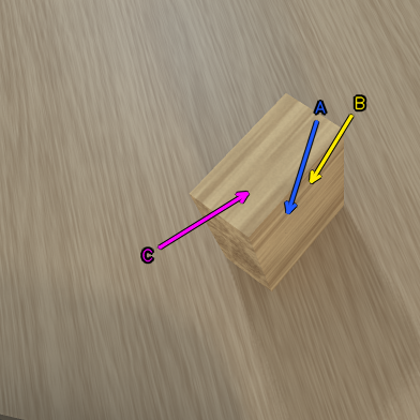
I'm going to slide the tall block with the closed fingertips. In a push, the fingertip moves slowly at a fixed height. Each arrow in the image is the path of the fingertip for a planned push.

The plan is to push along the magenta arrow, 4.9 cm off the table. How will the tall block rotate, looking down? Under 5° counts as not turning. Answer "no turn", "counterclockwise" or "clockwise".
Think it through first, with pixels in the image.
The push goes from (159, 247) to (246, 193).
In the image, it goes mostly right.
The center of mass is at (278, 200). Projected to the push's height, it's at (272, 177).
The push's line passes through the center of mass.
Pushing right, through the center of mass, slides it with almost no turn.
Answer: no turn
